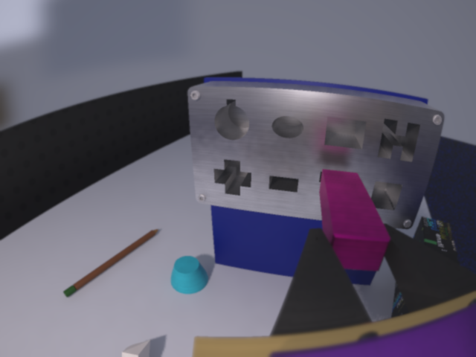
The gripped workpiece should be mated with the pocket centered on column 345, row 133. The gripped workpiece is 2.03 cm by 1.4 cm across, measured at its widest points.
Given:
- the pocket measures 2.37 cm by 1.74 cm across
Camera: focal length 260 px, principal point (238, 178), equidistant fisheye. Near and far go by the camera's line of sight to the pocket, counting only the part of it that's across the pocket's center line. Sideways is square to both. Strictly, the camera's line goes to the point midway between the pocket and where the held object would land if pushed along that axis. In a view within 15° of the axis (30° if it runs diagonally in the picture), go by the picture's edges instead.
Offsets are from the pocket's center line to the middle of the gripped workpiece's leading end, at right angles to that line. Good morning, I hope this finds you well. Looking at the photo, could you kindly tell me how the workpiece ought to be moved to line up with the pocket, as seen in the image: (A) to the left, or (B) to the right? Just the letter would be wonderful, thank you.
B
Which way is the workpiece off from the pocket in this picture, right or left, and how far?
Left, 11.7 mm
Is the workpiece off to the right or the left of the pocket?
It's off to the left.
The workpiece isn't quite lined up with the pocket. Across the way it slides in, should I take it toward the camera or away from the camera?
toward
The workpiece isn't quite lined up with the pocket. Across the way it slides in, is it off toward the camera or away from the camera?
away
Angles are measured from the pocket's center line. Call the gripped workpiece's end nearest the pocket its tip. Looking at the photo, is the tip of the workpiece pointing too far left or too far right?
It's pointing too far left.
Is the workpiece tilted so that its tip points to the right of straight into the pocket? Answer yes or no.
no
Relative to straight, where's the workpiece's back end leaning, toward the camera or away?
It's leaning toward the camera.
